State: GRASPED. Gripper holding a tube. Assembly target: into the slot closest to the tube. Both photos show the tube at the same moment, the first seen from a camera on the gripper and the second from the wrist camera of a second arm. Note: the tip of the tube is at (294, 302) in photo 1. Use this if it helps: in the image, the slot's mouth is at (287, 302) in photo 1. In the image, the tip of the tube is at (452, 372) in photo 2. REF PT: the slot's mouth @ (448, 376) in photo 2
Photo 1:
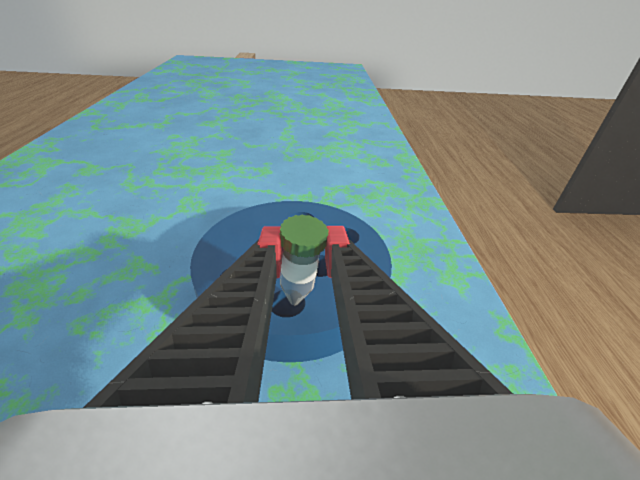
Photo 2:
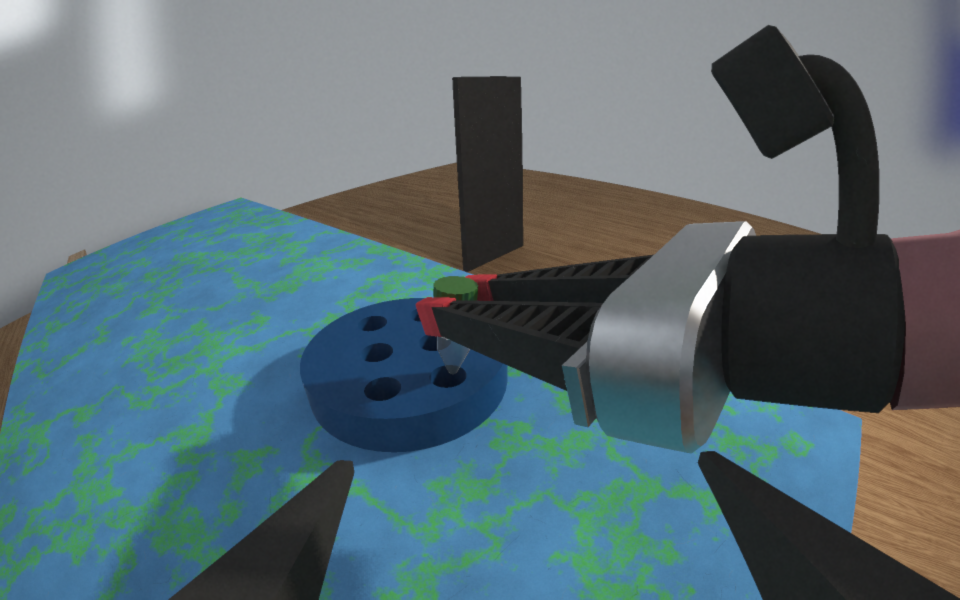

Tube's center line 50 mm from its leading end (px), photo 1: (303, 241)
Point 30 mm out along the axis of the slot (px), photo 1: (286, 266)
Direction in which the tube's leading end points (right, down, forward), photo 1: [-0.14, 0.74, 0.65]
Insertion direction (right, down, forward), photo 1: [-0.05, 0.78, 0.62]
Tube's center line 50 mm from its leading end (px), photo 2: (455, 297)
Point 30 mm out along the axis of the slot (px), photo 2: (443, 334)
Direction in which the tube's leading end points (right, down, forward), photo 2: [-0.06, 0.89, 0.45]
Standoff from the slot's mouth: 0.4 mm
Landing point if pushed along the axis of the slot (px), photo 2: (452, 372)
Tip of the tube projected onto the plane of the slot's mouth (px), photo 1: (294, 302)

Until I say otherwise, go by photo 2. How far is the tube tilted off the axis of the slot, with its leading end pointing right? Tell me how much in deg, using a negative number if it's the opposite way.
-6

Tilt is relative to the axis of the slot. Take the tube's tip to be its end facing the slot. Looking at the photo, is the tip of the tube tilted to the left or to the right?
To the left.

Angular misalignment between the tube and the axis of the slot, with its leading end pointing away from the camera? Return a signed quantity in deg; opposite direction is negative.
-1

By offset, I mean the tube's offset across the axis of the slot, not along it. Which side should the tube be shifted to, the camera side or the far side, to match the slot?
The camera side, 3.0 mm.

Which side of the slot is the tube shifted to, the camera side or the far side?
The far side, 3.0 mm.

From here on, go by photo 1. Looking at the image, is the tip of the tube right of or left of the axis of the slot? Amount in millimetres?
Right, 4.3 mm

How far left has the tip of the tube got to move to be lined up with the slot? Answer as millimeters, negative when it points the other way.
4.3
